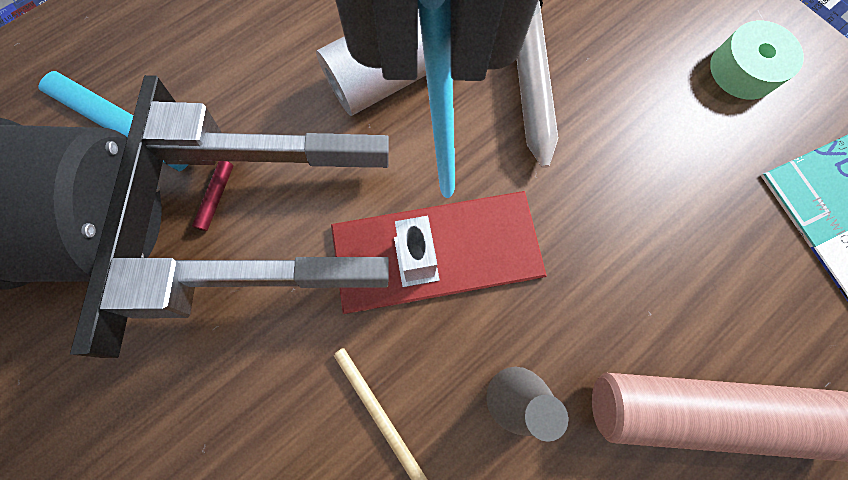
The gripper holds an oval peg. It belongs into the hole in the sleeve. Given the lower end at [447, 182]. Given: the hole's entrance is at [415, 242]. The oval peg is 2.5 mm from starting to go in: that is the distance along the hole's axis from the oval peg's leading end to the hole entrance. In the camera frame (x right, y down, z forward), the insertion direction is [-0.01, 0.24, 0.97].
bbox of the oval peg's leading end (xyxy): [439, 168, 455, 197]
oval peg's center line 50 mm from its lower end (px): [441, 108]
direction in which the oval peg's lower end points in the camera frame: [0.09, 0.27, 0.96]
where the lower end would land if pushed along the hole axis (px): [446, 185]
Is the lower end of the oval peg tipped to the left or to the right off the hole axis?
right
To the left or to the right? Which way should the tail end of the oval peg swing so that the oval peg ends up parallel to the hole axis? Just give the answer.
right
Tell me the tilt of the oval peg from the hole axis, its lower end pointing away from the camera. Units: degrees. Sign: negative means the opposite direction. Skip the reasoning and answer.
-1
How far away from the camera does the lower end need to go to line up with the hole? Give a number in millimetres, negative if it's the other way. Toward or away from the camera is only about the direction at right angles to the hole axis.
-24.5
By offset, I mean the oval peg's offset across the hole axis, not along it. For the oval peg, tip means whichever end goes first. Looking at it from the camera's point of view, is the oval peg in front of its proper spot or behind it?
behind
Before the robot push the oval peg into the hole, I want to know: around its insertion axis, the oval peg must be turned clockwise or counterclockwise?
Counterclockwise
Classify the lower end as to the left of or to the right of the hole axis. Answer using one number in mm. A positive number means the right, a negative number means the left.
10.0
